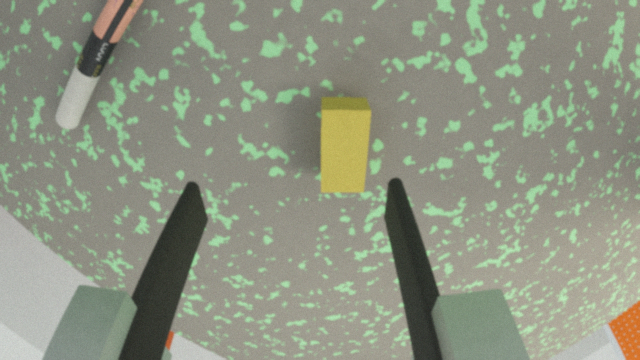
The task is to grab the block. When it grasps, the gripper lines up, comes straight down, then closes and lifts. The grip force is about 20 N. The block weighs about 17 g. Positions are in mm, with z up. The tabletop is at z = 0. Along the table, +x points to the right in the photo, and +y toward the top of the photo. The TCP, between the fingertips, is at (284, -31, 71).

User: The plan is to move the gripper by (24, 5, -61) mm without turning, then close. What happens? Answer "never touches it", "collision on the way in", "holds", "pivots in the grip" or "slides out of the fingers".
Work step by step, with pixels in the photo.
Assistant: Open fingertips: (284, 117) and (411, 116)
Their height above the table: 10 mm
Way in: clear.
The fingers overlap it by 7 mm from their tips.
Width at the pads: 22 mm
Once gripped, the pads press on it head-on.
Weight: about 17 g
Center of mass: (343, 145), 17 mm horizontally from the middle of where it's gripped
The pads can hold that.
Answer: holds

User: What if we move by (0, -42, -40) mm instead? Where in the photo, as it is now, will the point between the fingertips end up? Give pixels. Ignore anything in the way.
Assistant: (301, 218)

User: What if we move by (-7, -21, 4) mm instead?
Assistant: (276, 252)

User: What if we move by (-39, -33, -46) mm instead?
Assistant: (226, 197)

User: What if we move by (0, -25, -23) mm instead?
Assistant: (298, 214)

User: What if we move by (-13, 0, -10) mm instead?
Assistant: (258, 184)

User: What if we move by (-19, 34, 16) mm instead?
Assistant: (208, 134)
